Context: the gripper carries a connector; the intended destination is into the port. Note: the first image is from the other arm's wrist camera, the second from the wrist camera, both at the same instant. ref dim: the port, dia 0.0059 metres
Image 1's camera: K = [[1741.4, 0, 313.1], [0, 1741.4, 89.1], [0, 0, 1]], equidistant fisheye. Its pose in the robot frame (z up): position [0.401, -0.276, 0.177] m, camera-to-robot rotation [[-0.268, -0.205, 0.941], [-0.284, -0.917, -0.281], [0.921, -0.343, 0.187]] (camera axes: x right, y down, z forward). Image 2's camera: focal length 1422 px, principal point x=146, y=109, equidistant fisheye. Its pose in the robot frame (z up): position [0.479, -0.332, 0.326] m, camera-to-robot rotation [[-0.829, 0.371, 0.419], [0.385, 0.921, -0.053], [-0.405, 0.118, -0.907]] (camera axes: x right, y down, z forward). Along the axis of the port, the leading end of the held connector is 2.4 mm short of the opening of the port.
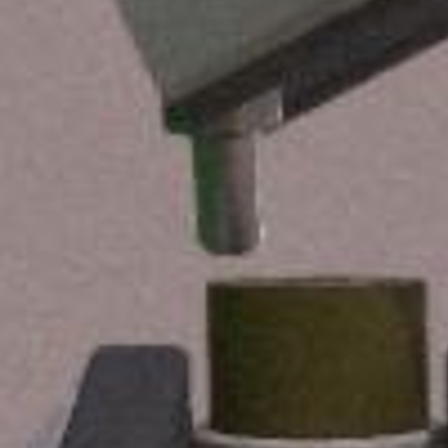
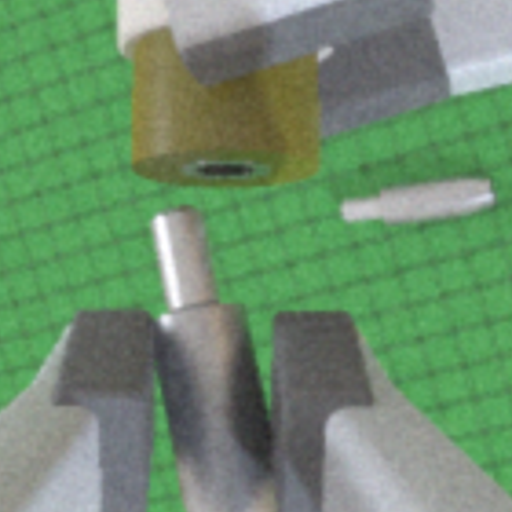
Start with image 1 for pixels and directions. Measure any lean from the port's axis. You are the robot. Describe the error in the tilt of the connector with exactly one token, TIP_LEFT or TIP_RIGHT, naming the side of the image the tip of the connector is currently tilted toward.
TIP_RIGHT
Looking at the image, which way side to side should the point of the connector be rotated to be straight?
Left
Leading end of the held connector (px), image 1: x=230, y=251
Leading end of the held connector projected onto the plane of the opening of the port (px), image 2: x=175, y=187
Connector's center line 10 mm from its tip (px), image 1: x=223, y=137
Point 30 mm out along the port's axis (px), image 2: x=223, y=481
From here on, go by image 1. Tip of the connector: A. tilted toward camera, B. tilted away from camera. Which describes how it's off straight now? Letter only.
B
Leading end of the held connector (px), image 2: x=175, y=209
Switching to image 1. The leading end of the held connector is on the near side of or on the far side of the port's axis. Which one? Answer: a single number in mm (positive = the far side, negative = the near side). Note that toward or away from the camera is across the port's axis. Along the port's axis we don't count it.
7.0
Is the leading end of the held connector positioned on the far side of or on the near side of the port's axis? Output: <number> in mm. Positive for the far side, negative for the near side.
7.0
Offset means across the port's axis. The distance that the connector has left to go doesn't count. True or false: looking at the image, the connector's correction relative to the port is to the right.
True
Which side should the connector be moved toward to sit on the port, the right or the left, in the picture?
right
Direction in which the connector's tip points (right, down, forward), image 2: [-0.19, -0.95, 0.25]
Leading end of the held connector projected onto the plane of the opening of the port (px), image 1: x=231, y=278
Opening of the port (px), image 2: x=225, y=169
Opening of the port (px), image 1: x=317, y=281
